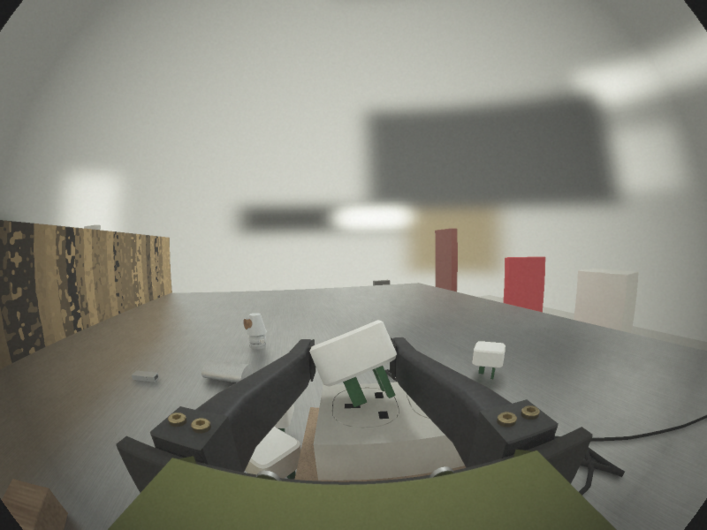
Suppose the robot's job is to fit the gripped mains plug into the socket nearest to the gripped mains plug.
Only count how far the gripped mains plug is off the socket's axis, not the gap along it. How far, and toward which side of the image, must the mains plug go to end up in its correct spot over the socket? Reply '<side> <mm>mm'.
left 4mm

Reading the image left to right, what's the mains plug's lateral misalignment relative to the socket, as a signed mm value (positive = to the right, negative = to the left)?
+4 mm

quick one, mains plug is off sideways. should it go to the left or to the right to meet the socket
to the left

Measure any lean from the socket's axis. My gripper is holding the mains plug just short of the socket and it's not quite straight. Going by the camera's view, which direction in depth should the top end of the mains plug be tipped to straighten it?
Toward the camera

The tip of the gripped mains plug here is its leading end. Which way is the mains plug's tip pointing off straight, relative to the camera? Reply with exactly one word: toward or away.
toward

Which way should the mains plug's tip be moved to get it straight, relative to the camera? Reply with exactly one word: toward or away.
away

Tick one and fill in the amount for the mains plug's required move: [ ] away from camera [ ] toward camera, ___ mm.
Away from camera, 2 mm

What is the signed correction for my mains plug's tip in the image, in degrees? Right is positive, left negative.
-23°
